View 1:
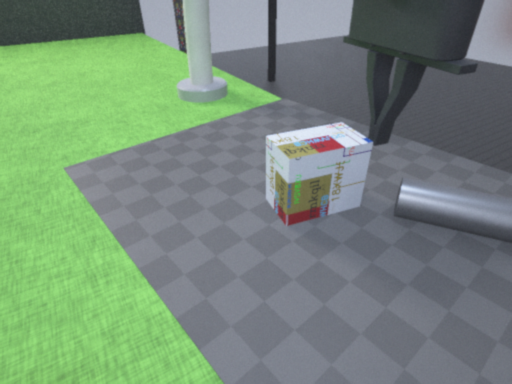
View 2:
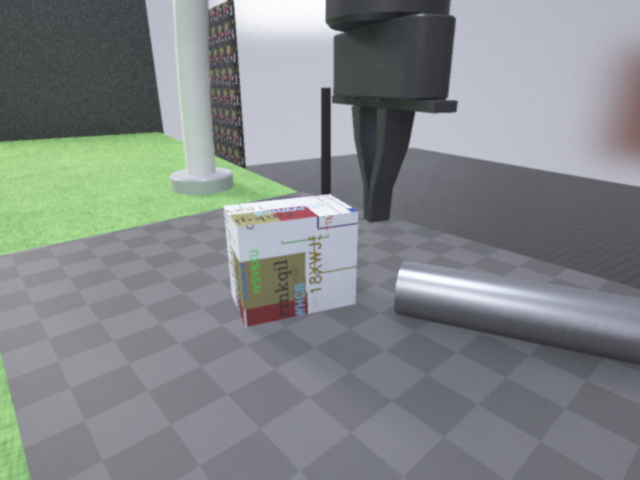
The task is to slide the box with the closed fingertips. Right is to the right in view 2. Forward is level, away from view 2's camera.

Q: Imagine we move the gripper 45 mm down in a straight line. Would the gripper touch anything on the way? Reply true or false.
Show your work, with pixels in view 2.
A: Path of the gripper's tip: (376, 219) to (373, 276)
Height above the table: 50 mm to 5 mm
Nothing is in the way.
Answer: false
